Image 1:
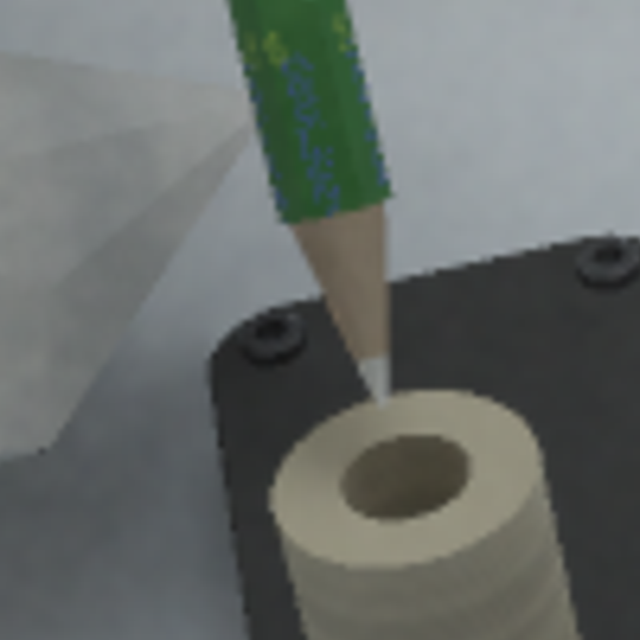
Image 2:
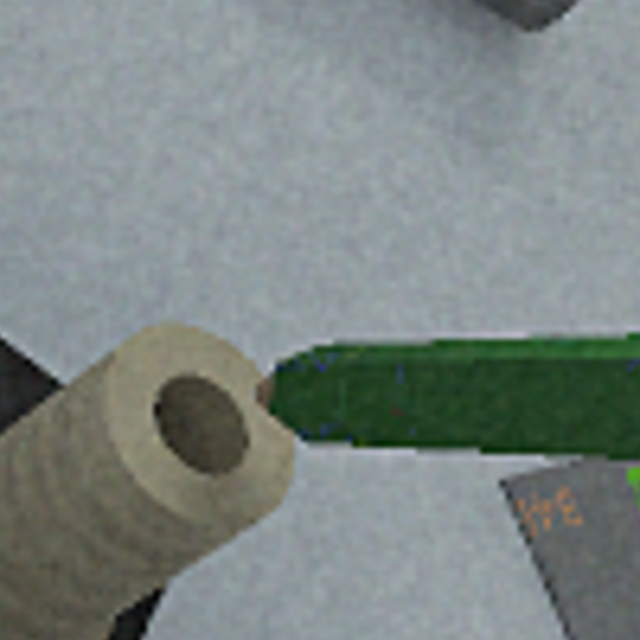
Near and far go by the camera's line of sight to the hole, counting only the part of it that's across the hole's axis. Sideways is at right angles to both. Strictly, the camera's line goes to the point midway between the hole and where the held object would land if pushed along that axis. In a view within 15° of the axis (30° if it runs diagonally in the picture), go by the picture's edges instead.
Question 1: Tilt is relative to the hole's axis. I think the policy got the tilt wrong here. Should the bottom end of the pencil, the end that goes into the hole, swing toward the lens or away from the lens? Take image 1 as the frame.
away

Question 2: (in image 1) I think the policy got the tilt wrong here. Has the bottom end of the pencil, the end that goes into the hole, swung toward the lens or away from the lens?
toward
